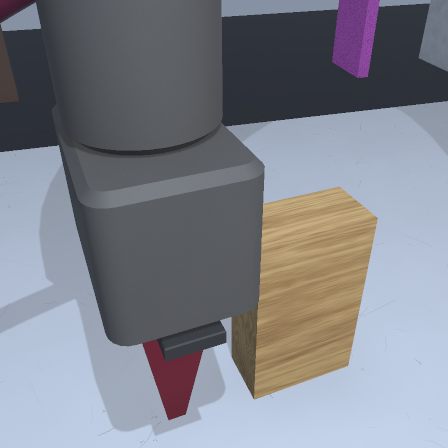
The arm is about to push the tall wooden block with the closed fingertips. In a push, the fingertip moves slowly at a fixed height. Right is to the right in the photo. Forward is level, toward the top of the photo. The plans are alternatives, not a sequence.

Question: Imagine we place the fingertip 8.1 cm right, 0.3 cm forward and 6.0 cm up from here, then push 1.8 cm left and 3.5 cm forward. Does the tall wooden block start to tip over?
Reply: Yes.

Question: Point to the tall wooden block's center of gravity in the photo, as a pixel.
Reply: (295, 296)

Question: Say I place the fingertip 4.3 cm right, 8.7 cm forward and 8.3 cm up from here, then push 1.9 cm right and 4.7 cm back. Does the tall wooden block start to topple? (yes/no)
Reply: yes
